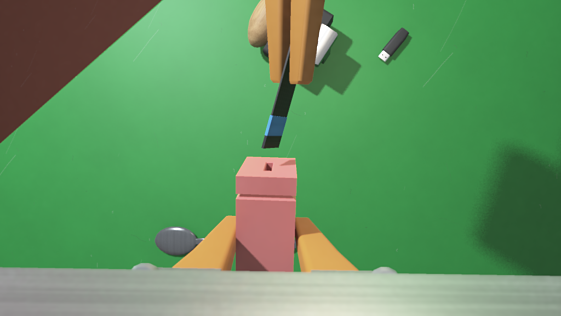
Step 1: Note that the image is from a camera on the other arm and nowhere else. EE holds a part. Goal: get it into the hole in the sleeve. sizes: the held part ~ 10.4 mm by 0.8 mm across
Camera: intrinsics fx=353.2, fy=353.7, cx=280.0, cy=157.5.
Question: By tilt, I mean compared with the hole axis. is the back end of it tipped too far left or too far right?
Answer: right
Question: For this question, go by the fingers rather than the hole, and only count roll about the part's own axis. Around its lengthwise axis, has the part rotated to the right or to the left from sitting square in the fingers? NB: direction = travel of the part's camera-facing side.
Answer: right
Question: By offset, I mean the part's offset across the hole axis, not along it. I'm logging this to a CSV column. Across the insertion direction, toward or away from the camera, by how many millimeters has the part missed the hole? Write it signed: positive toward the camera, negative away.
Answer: -3
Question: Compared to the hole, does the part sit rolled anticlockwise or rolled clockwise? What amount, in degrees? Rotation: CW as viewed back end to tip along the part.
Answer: clockwise, 25°
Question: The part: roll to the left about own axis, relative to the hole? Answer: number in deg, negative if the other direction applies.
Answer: 25
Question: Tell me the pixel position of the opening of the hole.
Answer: (269, 166)
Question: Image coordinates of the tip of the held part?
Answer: (270, 147)
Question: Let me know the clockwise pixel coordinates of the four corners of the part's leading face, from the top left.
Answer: (261, 147), (276, 146), (278, 147), (263, 148)
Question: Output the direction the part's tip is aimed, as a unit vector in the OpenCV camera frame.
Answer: [-0.27, 0.94, 0.19]
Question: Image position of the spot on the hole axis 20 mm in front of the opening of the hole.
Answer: (270, 99)
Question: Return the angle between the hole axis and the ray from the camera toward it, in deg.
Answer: 77°
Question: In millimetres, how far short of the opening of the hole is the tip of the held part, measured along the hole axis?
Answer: 5 mm
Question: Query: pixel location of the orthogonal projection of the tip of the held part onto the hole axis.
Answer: (269, 149)
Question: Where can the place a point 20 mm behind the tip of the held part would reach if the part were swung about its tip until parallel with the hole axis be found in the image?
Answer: (271, 81)
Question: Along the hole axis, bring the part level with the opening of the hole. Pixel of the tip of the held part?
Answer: (269, 164)
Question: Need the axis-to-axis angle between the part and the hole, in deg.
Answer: 14°
